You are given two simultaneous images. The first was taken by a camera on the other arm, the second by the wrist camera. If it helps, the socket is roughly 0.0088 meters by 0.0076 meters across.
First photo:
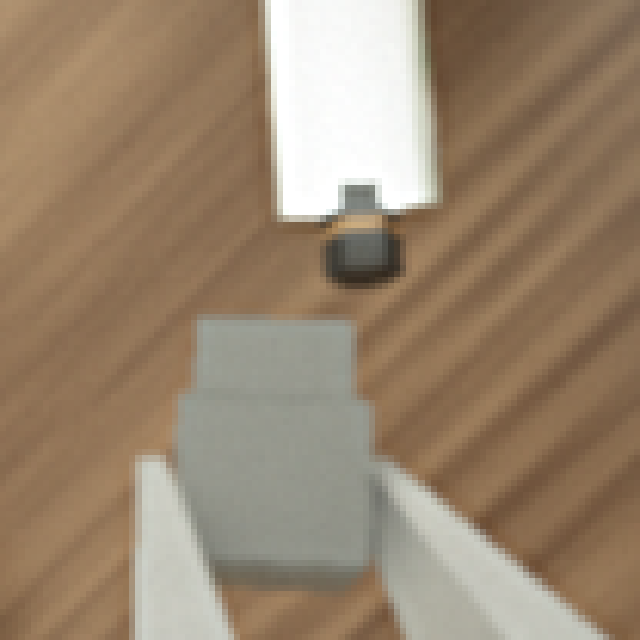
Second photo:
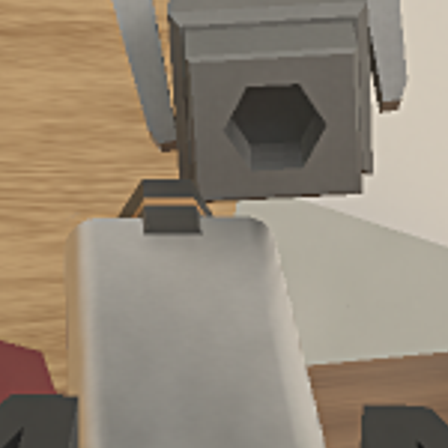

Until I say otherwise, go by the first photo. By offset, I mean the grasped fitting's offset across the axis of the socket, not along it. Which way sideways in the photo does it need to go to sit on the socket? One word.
left
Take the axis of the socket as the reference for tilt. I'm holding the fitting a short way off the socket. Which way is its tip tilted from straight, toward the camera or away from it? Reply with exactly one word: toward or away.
toward
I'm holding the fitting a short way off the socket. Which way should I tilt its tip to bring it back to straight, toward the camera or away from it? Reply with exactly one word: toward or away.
away
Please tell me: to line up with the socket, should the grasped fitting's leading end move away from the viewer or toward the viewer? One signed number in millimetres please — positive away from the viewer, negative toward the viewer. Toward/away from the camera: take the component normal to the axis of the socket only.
-5.0
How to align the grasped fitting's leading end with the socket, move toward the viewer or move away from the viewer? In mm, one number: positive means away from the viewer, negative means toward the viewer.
-5.0
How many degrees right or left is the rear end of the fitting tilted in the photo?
5° left.
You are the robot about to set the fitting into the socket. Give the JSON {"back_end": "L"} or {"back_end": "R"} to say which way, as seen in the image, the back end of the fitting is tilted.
{"back_end": "L"}
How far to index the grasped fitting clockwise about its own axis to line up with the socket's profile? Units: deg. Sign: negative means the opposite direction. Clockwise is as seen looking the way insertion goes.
-5
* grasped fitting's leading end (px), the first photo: (365, 277)
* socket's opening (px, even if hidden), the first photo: (270, 334)
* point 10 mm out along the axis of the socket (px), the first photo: (272, 237)
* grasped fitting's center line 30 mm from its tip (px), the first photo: (342, 13)
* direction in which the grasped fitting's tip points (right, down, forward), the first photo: [0.00, 0.94, -0.33]
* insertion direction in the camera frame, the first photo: [-0.06, 0.96, -0.27]
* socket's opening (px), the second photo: (275, 127)
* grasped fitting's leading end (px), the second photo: (165, 215)
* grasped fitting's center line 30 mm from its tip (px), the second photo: (191, 408)
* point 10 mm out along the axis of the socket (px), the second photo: (279, 171)
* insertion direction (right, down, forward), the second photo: [0.00, -0.37, 0.93]
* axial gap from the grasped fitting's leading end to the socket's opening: 7.4 mm
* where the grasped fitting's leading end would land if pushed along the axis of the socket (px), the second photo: (167, 181)
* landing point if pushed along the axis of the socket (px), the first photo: (364, 348)
